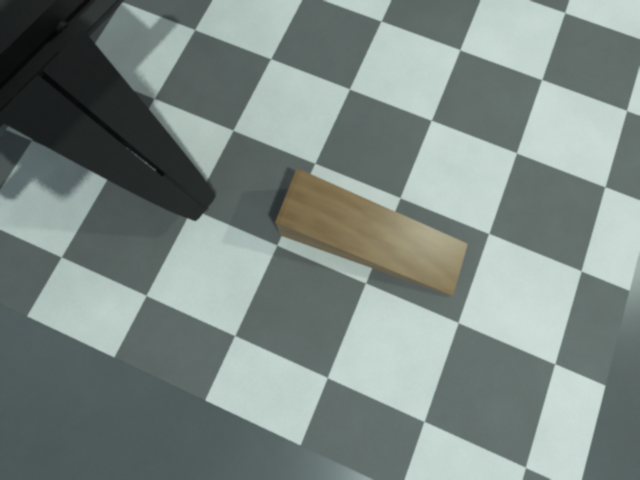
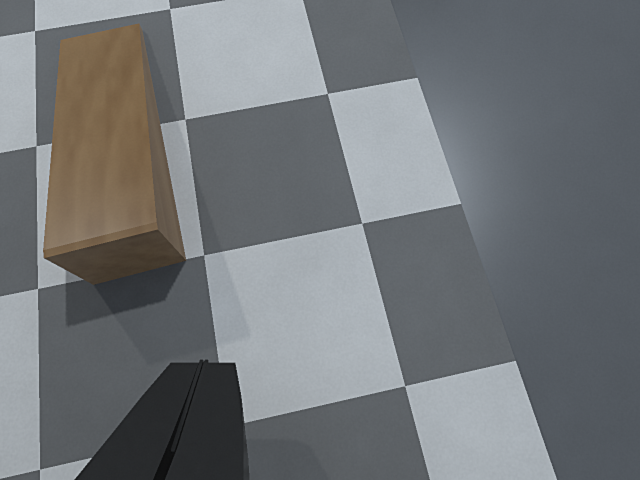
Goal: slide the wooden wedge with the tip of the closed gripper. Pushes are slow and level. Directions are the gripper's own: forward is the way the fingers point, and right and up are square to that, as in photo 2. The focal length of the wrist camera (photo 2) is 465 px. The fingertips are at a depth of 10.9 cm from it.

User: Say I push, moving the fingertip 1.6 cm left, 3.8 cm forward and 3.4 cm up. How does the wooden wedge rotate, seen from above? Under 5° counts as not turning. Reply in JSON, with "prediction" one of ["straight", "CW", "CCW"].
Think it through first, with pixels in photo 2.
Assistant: The push goes from (208, 387) to (165, 190).
In photo 2, it goes mostly up.
The center of mass is at (113, 161). Projected to the push's height, it's at (106, 153).
The push's line passes right of the center of mass.
Pushing up, right of the center of mass, turns it counterclockwise.
Answer: {"prediction": "CCW"}
